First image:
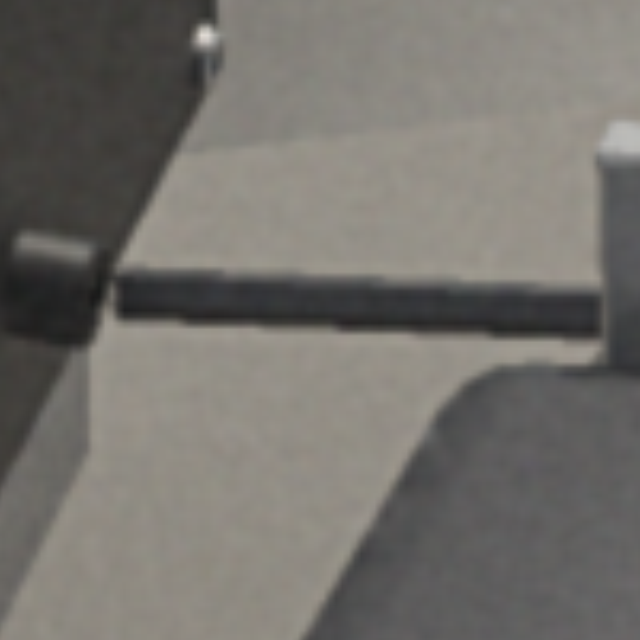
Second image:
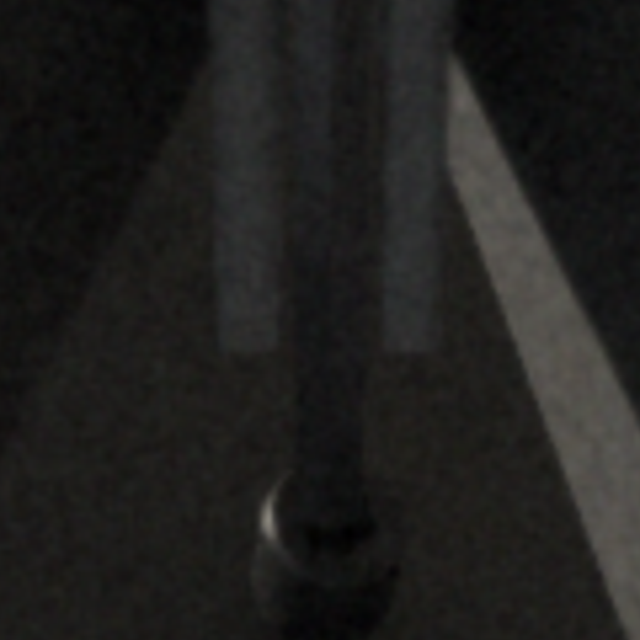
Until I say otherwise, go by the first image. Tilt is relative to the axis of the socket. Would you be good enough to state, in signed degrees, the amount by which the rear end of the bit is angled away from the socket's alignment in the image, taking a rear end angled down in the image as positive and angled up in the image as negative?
-8°

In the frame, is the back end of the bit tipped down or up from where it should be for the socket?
up
